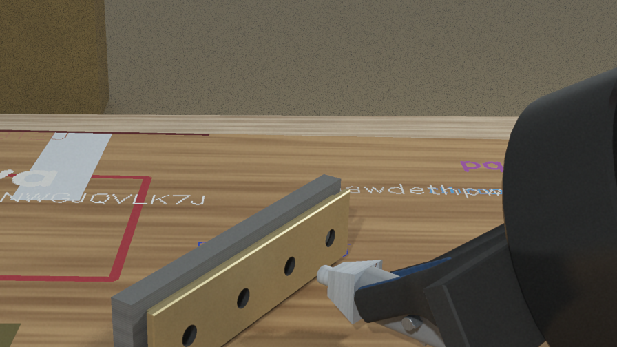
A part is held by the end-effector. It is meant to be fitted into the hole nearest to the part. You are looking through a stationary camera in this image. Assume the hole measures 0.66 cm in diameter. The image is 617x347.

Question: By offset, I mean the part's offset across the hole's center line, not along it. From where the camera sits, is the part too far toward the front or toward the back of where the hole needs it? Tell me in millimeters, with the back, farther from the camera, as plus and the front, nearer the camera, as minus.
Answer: +1.1 mm
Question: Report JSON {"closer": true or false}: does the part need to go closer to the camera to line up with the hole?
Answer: {"closer": true}
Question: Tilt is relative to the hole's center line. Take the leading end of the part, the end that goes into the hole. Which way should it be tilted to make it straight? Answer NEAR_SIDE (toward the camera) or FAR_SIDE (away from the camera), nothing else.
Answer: NEAR_SIDE
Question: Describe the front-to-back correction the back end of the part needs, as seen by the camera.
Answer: Leaning away from the camera
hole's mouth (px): (289, 266)
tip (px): (322, 274)
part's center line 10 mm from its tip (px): (346, 283)
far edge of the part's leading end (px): (327, 275)
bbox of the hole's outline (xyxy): [284, 256, 295, 275]
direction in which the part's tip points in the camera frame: [-0.76, -0.24, 0.60]
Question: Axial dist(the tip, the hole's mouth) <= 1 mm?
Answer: no
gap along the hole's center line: 11.7 mm
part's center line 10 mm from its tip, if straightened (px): (349, 282)
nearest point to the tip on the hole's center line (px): (320, 276)
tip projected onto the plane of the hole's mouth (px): (292, 264)
